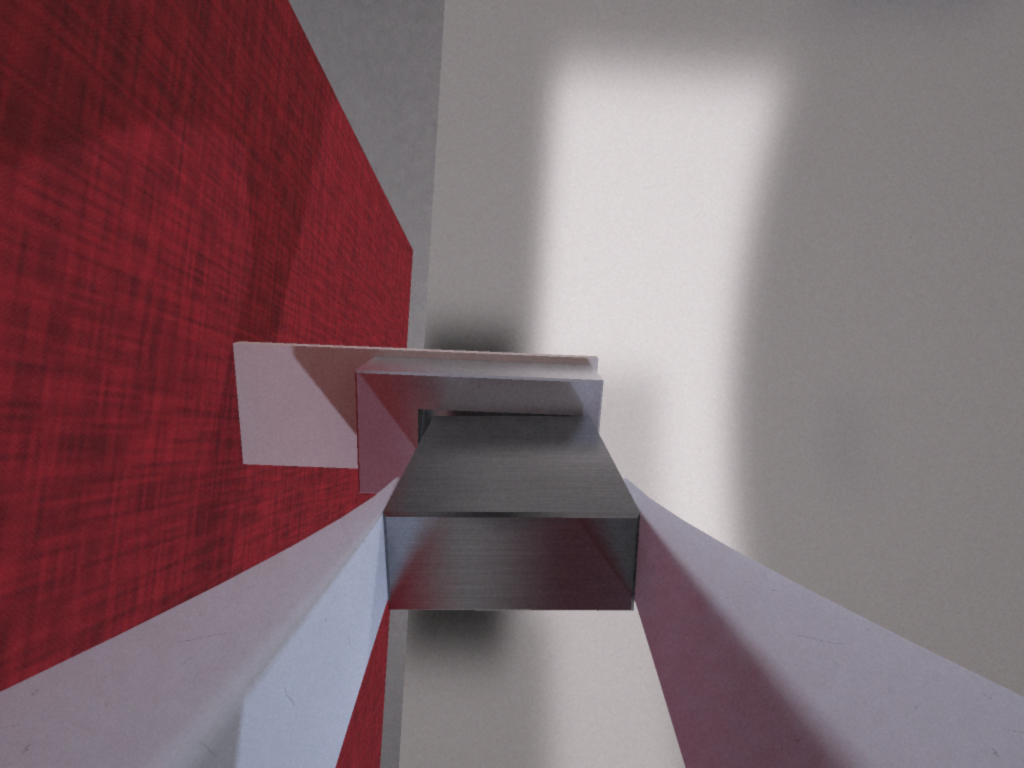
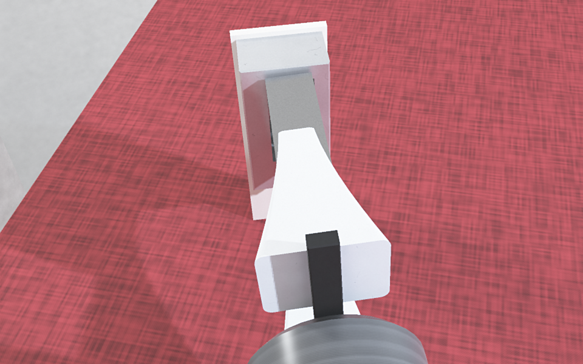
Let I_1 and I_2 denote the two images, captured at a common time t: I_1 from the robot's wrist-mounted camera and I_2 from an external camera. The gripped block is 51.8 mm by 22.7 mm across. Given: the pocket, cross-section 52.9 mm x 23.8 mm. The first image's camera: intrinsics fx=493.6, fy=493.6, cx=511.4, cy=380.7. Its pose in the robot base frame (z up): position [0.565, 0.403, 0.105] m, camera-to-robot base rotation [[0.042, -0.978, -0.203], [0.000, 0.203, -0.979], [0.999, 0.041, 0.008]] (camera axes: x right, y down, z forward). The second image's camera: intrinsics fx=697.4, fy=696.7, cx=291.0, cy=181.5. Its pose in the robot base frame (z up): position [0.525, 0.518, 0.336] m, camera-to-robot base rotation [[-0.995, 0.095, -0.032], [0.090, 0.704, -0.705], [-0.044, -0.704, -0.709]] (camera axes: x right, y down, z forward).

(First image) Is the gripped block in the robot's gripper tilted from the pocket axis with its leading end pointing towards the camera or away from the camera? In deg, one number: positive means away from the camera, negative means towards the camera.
0

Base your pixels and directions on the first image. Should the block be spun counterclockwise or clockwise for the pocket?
Clockwise

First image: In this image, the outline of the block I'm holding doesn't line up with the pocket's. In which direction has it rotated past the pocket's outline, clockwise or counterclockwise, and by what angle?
Counterclockwise, 2°.

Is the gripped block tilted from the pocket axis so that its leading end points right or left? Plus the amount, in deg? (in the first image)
0 degrees
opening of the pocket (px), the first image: (495, 445)
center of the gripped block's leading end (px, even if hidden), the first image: (511, 447)
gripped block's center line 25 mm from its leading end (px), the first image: (511, 478)
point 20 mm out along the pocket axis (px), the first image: (493, 469)
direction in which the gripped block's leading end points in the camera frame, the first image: [0.00, -0.22, 0.97]
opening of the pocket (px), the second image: (292, 122)
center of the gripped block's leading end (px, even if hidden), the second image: (292, 115)
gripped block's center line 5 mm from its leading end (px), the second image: (293, 121)
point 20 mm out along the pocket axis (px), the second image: (297, 148)
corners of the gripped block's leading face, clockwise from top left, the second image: (266, 78), (309, 72), (315, 148), (276, 154)
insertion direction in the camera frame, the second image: [-0.11, -0.70, 0.70]
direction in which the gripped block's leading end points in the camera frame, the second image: [-0.11, -0.70, 0.70]
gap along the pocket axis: 1.2 mm
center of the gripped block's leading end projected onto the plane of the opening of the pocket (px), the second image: (292, 114)
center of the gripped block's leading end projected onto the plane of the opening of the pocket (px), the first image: (511, 446)
